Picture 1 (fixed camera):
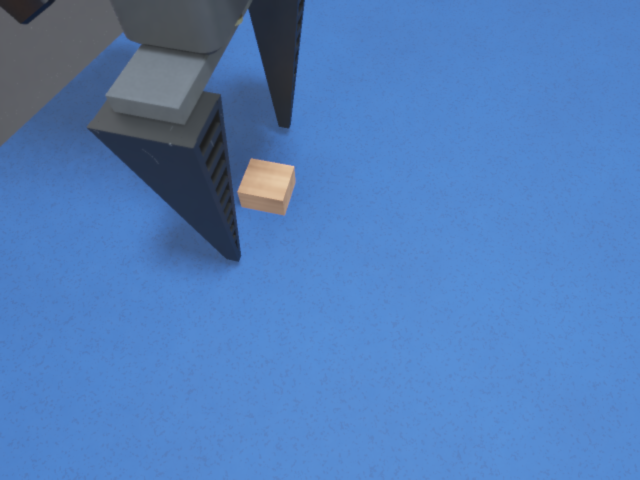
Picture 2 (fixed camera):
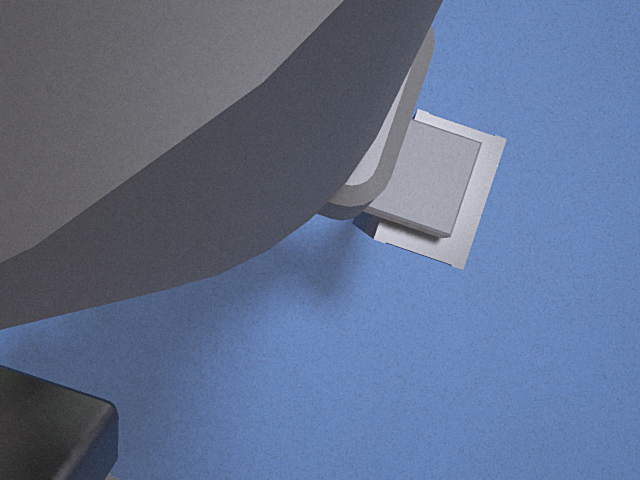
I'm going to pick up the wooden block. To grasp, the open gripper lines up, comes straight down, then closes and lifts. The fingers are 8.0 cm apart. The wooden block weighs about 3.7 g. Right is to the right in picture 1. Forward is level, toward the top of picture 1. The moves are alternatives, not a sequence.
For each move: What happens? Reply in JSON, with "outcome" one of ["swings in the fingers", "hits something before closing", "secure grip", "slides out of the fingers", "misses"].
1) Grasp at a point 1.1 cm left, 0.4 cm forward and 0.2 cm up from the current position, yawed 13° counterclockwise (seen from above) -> {"outcome": "slides out of the fingers"}
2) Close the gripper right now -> {"outcome": "secure grip"}
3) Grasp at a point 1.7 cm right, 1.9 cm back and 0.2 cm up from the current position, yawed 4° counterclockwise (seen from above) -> {"outcome": "misses"}
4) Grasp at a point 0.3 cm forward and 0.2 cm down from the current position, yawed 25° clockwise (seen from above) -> {"outcome": "secure grip"}
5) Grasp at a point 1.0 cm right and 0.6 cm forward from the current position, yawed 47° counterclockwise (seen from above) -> {"outcome": "slides out of the fingers"}
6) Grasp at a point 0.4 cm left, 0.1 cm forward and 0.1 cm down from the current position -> {"outcome": "secure grip"}
